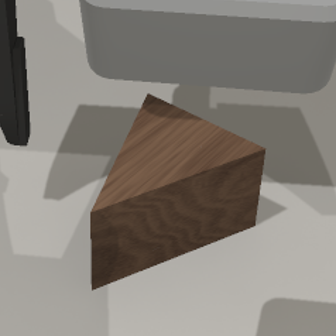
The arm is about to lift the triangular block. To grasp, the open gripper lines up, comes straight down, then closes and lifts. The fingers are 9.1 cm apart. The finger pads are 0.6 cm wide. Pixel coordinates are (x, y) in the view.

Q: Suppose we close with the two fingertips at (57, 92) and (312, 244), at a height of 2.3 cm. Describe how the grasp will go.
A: It's held firmly, and lifts cleanly.
